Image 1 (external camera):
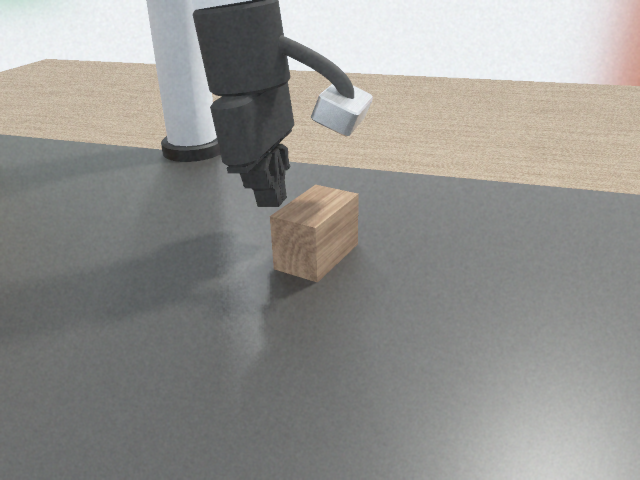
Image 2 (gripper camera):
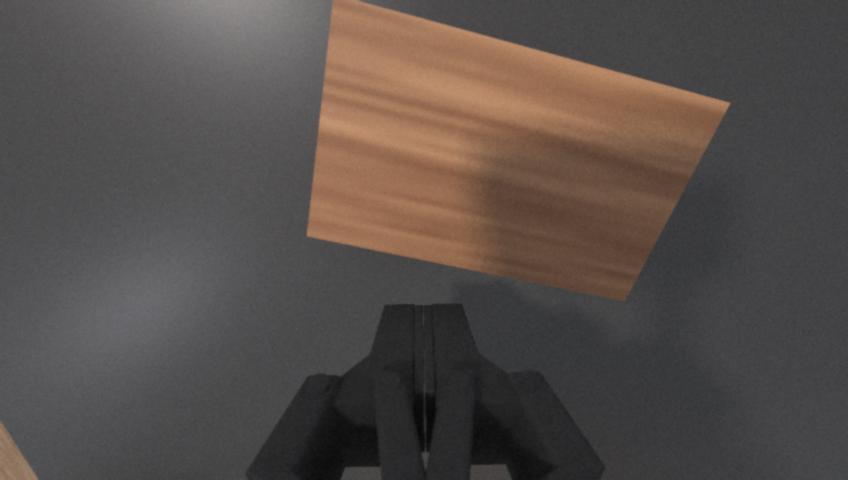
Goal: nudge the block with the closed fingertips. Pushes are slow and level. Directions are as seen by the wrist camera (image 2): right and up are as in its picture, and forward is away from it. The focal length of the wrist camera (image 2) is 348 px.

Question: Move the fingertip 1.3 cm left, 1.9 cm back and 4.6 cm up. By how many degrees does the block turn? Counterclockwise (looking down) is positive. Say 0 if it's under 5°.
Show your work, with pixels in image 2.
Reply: The push goes from [423, 333] to [372, 172].
In image 2, it goes mostly up.
The center of mass is at [482, 153]. Projected to the push's height, it's at [493, 164].
The push's line passes left of the center of mass.
Pushing up, left of the center of mass, turns it clockwise.
Answer: -33

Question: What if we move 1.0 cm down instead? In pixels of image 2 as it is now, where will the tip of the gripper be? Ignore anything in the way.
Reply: [423, 367]

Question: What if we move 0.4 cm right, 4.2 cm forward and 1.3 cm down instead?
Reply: [433, 338]

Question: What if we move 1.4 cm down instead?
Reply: [423, 378]

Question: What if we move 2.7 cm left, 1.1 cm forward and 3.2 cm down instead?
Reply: [343, 420]
